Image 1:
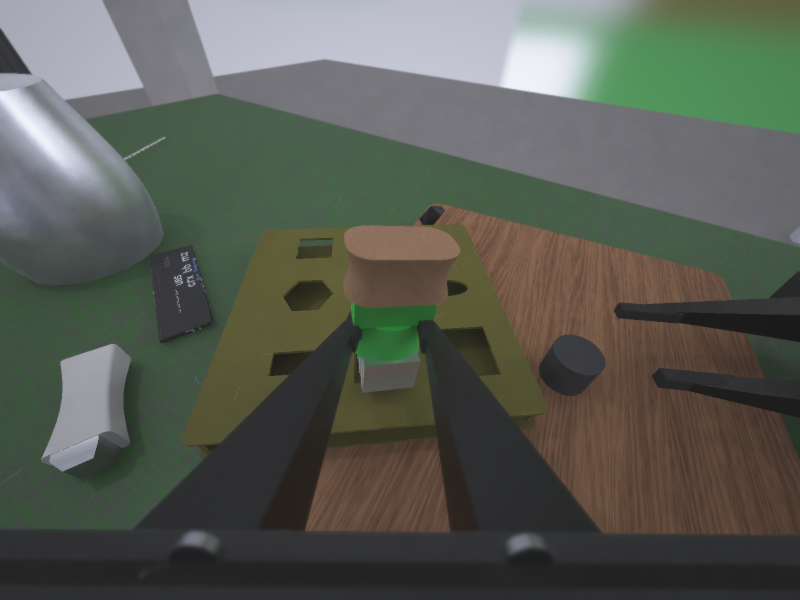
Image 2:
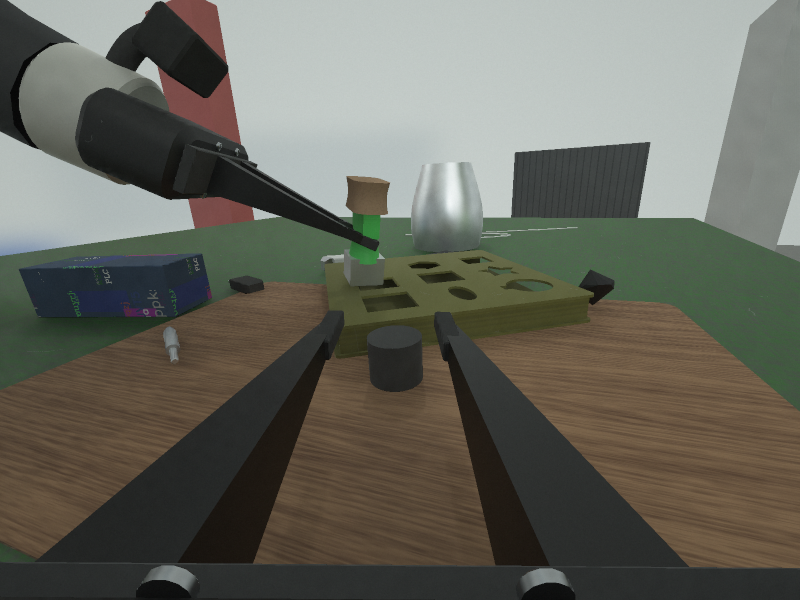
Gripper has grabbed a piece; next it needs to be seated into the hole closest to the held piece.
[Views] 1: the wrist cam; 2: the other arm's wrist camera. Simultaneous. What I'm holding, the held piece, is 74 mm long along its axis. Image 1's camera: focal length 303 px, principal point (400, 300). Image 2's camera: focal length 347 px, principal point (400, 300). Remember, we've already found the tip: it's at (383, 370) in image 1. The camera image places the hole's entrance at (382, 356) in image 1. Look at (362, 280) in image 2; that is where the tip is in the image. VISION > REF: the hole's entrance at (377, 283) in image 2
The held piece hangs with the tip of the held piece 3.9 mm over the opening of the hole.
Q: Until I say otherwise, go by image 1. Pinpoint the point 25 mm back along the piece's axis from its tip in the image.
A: (388, 335)

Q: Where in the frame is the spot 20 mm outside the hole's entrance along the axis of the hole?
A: (381, 333)

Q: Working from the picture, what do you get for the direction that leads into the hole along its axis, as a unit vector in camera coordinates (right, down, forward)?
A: [-0.03, 0.70, 0.71]

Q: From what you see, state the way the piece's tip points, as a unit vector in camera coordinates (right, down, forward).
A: [-0.13, 0.77, 0.62]

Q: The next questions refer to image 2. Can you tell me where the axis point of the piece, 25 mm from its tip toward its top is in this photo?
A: (364, 248)

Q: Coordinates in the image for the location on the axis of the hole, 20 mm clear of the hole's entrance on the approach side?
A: (375, 258)

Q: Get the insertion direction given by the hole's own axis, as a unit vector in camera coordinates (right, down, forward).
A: [0.04, 0.95, 0.32]

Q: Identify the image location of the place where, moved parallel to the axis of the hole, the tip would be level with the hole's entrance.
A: (363, 284)

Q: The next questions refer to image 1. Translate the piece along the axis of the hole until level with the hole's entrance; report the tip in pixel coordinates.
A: (384, 374)

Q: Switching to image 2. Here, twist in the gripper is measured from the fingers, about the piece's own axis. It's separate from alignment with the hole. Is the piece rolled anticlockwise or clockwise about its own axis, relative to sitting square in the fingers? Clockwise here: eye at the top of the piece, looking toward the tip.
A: Anticlockwise

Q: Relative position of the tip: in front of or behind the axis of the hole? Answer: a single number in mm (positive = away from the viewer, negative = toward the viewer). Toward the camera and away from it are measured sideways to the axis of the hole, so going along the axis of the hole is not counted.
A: -1.7

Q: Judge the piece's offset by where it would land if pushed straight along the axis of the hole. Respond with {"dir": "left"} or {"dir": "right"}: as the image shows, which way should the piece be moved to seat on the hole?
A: {"dir": "right"}

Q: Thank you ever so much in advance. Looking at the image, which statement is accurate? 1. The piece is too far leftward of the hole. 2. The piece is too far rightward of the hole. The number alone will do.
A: 1

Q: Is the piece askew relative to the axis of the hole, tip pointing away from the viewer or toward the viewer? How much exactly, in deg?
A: 6 degrees away

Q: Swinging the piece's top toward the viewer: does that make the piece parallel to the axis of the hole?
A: No

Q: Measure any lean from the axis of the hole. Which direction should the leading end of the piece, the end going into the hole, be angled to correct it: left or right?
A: right

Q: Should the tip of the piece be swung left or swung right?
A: It should be swung right.

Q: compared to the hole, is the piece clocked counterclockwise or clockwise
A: counterclockwise

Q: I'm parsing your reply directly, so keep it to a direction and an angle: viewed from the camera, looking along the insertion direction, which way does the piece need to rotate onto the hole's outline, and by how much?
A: clockwise 6°
